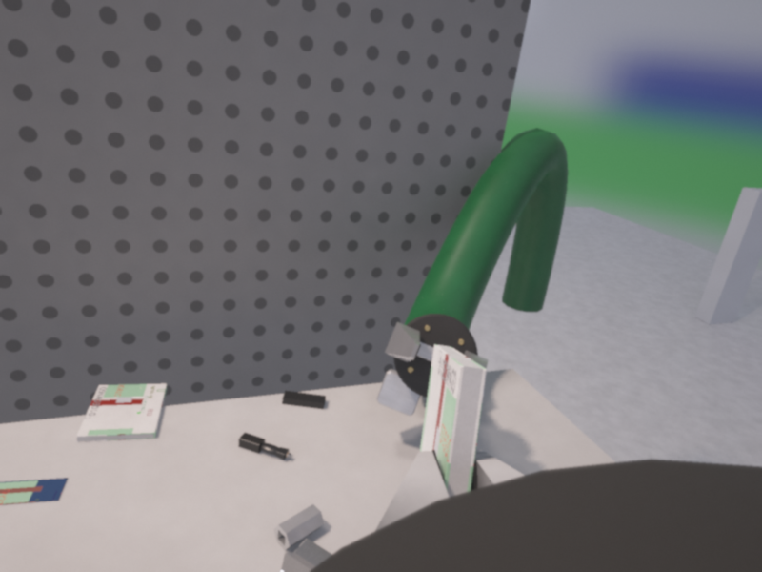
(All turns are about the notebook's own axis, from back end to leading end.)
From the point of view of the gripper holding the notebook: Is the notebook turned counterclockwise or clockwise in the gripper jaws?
Clockwise
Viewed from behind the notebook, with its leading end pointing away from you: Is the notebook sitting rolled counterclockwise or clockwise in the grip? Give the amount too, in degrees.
9° clockwise
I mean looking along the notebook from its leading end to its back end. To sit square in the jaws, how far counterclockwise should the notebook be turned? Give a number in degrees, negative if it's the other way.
-9
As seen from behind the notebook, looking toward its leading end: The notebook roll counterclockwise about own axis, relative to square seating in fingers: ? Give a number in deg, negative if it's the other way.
-9
